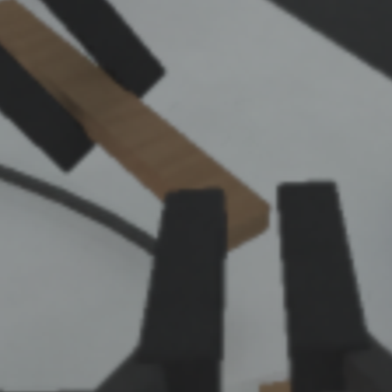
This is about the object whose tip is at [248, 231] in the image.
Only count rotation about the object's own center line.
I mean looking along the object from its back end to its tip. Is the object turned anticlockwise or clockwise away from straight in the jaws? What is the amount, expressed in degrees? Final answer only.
Anticlockwise, 31 degrees
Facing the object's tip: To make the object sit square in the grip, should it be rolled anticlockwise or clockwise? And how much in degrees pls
Anticlockwise, 31 degrees
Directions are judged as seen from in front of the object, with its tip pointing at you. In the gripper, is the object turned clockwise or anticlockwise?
Clockwise
